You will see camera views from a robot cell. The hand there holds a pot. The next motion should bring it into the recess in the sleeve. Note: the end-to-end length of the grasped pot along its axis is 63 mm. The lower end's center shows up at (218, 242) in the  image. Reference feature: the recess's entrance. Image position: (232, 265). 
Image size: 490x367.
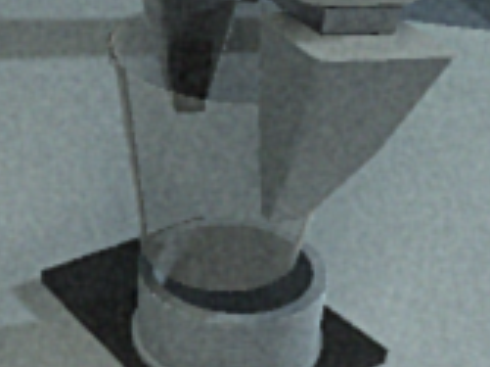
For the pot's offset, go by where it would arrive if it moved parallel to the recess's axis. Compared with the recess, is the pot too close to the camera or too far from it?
Too close
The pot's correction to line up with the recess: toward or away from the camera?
Away
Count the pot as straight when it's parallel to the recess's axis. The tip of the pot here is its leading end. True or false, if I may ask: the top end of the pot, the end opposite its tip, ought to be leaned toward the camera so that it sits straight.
False
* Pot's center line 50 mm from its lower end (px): (235, 93)
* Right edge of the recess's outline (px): (313, 272)
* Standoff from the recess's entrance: 10 mm
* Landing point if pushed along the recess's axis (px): (216, 269)
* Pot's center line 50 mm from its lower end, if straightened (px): (232, 89)
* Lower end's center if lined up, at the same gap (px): (235, 239)
